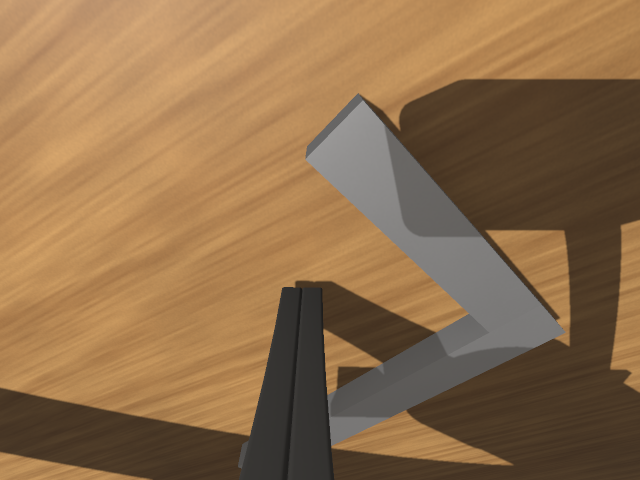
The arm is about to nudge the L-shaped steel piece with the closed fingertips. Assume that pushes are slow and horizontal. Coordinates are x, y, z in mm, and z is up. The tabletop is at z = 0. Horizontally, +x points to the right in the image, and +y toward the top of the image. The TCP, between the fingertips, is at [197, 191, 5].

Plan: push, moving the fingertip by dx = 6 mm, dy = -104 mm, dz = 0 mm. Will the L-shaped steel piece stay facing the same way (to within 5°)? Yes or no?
No
